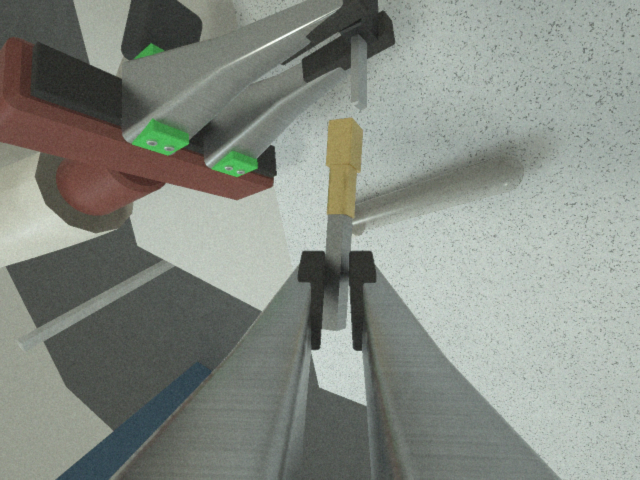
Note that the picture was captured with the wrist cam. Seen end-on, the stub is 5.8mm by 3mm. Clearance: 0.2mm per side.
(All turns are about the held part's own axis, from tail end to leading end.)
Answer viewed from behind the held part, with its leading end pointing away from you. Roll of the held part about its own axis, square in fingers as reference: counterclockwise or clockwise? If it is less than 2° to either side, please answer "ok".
counterclockwise
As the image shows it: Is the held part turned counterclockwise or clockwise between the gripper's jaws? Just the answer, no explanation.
counterclockwise
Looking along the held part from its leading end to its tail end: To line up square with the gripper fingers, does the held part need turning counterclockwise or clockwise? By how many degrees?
counterclockwise, 22°
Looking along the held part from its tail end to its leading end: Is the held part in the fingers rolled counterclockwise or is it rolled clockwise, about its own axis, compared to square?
counterclockwise
